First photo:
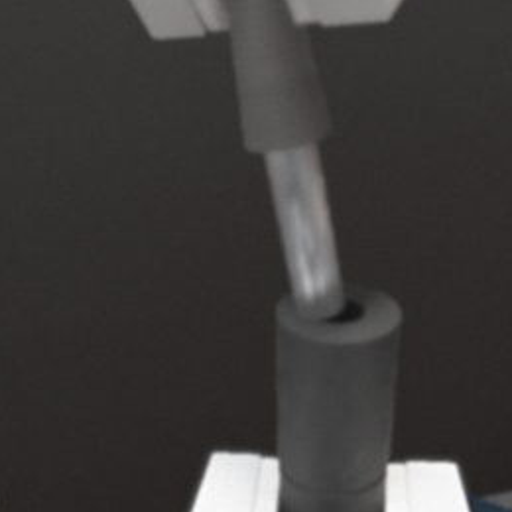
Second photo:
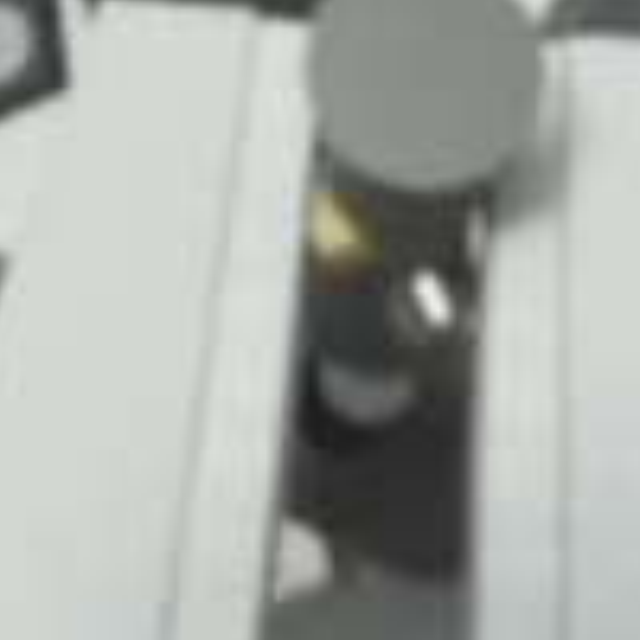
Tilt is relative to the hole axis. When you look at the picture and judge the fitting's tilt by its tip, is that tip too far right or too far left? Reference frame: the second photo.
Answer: The tip is too far left.

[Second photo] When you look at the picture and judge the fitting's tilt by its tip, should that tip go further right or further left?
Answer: The tip should go further right.

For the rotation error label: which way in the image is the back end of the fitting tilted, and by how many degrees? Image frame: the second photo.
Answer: Right, 10°

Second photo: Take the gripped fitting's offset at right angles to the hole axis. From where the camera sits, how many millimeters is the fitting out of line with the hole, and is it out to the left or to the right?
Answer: 1 mm, to the right

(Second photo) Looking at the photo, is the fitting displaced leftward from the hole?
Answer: No

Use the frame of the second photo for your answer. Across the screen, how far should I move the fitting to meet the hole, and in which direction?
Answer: 1 mm to the left

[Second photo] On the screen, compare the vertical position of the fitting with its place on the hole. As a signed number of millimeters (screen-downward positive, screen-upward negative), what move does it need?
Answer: +1 mm

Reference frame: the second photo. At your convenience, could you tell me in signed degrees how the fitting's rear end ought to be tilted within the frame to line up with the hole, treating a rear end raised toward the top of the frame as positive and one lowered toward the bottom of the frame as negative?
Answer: -4°

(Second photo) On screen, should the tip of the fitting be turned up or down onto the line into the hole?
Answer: up
